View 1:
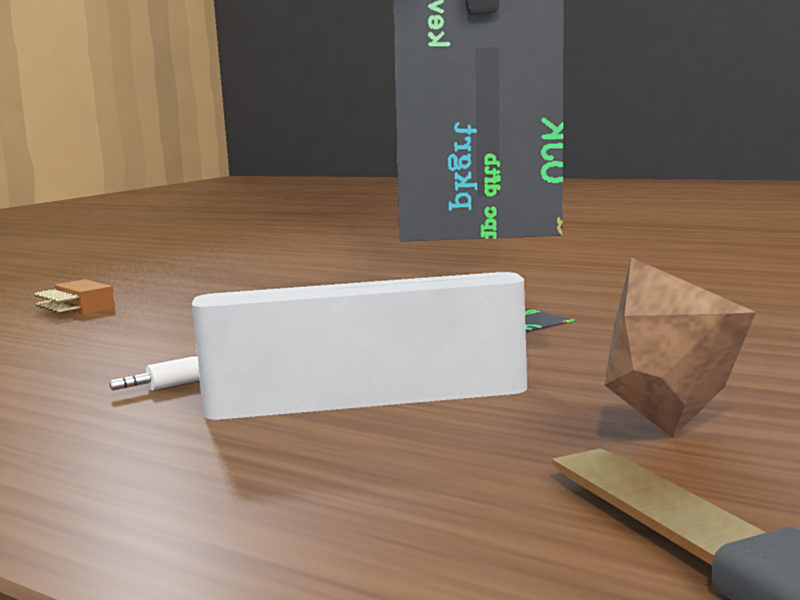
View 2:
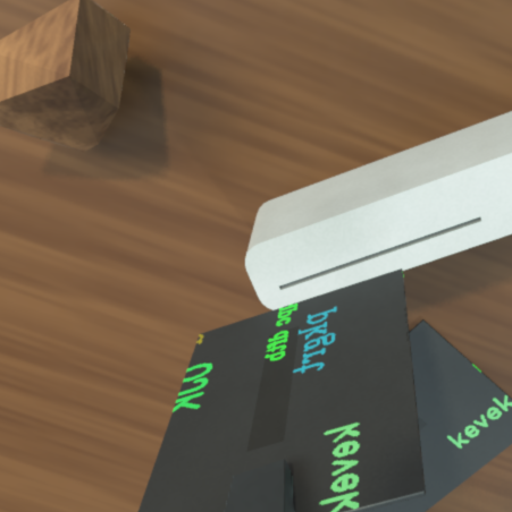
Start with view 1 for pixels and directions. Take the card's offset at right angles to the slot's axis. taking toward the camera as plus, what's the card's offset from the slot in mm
-4 mm
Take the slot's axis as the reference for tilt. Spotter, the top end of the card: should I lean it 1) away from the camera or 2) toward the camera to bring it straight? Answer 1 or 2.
2
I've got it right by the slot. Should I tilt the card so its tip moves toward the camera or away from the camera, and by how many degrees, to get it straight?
Tip away from the camera, 2°
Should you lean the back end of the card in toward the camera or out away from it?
toward
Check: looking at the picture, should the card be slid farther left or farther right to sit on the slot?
Farther left
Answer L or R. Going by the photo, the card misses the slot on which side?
R
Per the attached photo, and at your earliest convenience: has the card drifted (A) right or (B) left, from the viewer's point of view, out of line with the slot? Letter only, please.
A
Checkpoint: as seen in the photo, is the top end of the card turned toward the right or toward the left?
right
